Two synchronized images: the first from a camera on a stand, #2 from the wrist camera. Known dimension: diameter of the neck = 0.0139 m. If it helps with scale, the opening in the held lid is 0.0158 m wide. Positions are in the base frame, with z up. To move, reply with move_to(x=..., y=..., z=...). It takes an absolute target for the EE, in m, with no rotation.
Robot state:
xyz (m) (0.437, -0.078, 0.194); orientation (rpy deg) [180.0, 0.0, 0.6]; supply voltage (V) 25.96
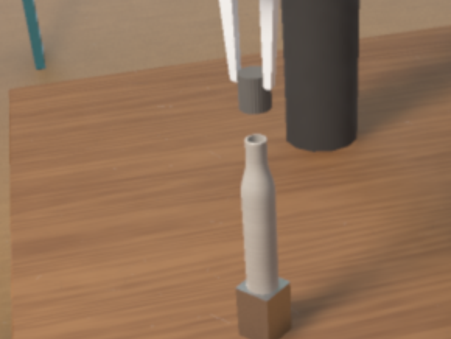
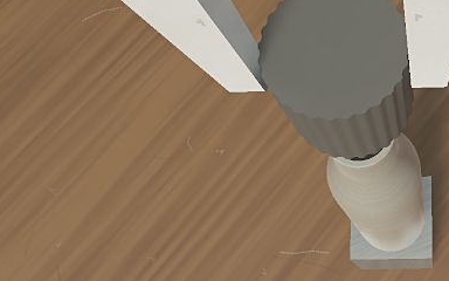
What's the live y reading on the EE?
-0.078
